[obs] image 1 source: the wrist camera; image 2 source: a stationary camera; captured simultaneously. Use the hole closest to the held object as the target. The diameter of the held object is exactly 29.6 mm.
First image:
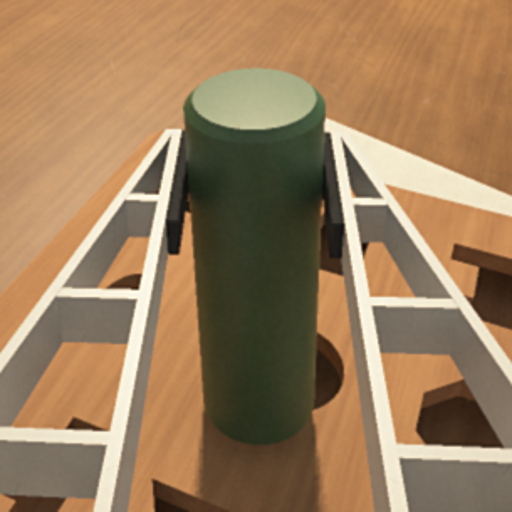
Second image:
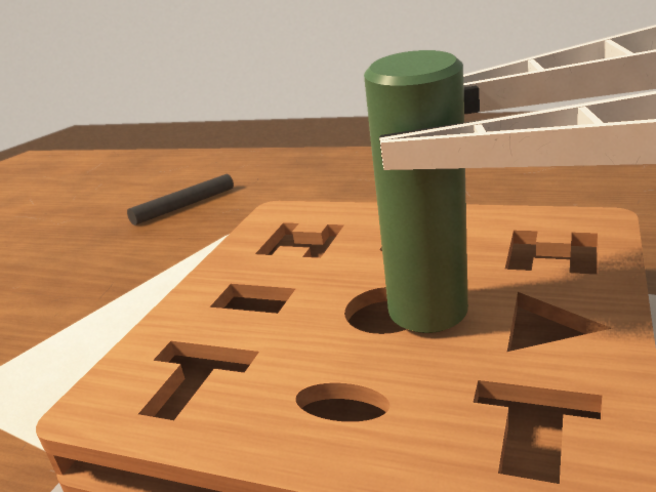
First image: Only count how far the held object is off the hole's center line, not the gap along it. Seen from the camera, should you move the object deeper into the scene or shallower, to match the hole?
Deeper

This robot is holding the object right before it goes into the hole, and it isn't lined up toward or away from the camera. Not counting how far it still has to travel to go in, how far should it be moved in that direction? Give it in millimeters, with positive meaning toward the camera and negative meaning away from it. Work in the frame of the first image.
-16.2 mm

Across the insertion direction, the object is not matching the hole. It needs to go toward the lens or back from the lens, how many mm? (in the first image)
Back from the lens, 16.2 mm.

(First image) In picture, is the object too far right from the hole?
No

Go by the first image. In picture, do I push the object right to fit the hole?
Yes

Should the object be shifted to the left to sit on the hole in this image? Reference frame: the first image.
No

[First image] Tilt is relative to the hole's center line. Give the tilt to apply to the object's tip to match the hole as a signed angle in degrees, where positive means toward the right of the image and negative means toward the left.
-4°

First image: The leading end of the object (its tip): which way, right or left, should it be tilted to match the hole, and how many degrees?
Left, 4°

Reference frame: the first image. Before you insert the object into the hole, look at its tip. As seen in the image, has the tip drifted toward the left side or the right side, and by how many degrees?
The right side, 4 degrees
